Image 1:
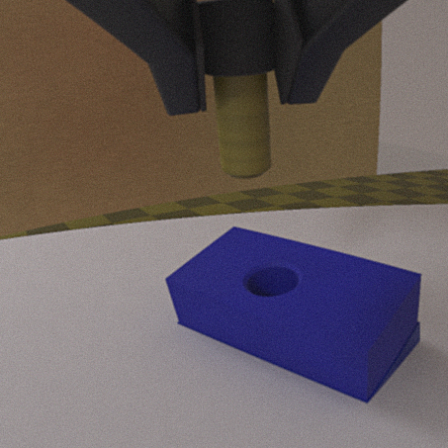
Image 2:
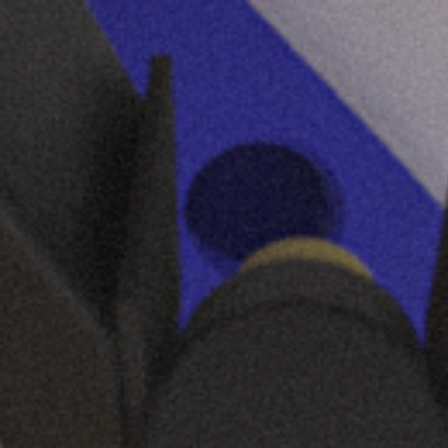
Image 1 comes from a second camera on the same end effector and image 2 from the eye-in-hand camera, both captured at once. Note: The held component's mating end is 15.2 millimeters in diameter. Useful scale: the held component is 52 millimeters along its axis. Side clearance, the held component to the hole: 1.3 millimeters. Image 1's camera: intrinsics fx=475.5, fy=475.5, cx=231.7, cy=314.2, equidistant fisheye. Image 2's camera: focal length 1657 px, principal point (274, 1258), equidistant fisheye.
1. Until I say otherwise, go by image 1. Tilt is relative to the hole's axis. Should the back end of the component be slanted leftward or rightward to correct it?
It should be slanted leftward.

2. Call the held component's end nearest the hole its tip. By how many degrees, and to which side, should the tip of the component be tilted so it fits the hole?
6° to the right

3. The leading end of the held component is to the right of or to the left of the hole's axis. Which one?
Left

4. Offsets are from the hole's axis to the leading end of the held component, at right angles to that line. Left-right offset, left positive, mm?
2.4 mm

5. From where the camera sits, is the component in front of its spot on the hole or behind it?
behind

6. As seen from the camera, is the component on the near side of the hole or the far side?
far
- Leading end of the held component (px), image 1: (246, 171)
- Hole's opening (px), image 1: (272, 278)
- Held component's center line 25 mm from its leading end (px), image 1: (241, 92)
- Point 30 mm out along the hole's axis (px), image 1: (259, 198)
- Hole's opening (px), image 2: (259, 214)
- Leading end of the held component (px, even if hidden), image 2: (303, 309)
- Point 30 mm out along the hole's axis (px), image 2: (279, 255)
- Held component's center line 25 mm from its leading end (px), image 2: (300, 361)
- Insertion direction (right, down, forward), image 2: [-0.07, -0.70, 0.71]
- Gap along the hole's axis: 37.6 mm
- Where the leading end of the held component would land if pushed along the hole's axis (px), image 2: (275, 248)
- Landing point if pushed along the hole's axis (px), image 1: (264, 272)

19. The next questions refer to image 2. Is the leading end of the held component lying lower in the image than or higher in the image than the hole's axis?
Lower

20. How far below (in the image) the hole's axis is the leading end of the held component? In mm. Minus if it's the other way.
4.3
